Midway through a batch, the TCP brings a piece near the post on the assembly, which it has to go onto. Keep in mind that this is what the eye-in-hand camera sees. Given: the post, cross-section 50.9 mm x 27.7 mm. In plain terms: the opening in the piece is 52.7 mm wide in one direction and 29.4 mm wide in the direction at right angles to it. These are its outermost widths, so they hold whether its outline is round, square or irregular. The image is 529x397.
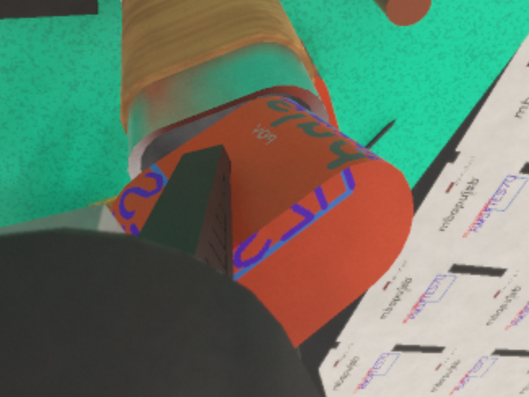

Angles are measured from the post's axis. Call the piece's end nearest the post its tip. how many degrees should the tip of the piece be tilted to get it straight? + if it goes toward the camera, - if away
+7°
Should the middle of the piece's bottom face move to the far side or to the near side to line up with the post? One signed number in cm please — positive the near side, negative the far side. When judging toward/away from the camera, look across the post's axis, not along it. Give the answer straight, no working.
0.07
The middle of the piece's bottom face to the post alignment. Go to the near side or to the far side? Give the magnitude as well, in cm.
near side, 0.07 cm
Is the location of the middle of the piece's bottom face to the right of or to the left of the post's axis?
left
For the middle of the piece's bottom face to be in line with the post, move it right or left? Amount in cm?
right, 0.46 cm
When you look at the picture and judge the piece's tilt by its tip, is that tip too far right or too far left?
The tip is too far left.
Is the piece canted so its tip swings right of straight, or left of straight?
Left
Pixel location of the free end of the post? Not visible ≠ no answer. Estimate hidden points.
[229, 150]
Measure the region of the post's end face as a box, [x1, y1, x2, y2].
[128, 85, 328, 208]
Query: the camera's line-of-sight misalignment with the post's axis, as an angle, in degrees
41 degrees
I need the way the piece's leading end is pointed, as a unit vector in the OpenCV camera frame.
[-0.45, -0.34, 0.83]
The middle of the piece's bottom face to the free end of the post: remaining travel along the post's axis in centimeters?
1.13 cm
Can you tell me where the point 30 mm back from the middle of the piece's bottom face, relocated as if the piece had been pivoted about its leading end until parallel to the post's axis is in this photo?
[238, 299]
